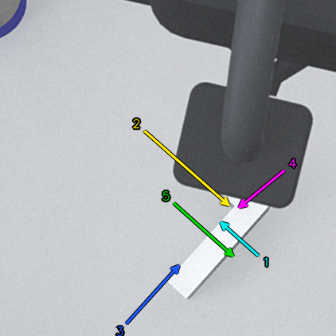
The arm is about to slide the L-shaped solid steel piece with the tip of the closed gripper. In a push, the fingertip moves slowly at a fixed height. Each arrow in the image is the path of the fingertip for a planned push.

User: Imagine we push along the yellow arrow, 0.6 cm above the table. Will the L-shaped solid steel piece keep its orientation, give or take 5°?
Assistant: No
